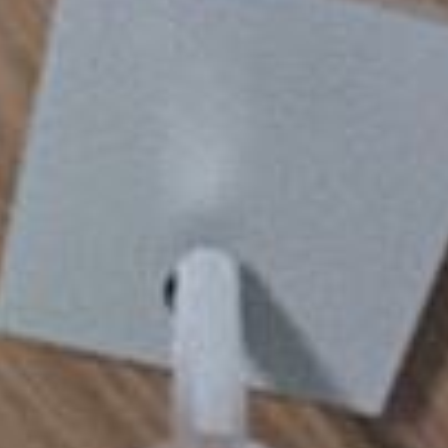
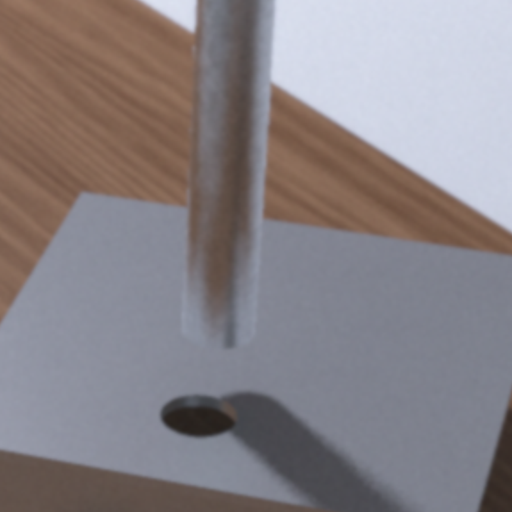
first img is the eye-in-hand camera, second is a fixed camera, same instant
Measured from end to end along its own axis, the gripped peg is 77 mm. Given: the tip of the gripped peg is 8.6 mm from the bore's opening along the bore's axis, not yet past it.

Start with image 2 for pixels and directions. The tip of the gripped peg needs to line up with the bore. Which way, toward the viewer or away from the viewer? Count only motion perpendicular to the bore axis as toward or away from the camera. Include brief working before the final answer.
Image 2: tip at [218, 329], bore at [198, 415]
Image 1: tip at [207, 275], bore at [193, 293]
Let g be the gap along the axis, d the offset away from image 2's camera, and s the offset to the right in image 2
s ≈ 2.0 mm
In image 2 it looks 11.7 mm out along the axis: 0.83 g + 0.56 d = 11.7
In image 1 it looks -3.0 mm out along the axis: 0.48 g - 0.88 d + 0.02 s = -3.0
Solving: g = 8.6 mm, d = 8.1 mm
Final answer: Toward

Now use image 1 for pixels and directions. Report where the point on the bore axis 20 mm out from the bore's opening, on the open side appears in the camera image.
[192, 357]

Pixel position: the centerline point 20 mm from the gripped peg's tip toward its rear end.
[208, 341]

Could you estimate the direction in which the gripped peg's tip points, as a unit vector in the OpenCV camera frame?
[0.00, -0.44, 0.90]

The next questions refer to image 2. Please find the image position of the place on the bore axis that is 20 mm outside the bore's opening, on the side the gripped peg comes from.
[204, 287]

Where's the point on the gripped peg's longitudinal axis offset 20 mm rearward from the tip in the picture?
[225, 199]

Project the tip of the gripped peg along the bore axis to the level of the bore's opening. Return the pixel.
[215, 383]

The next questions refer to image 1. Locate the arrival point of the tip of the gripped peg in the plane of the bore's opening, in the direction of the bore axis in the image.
[207, 251]
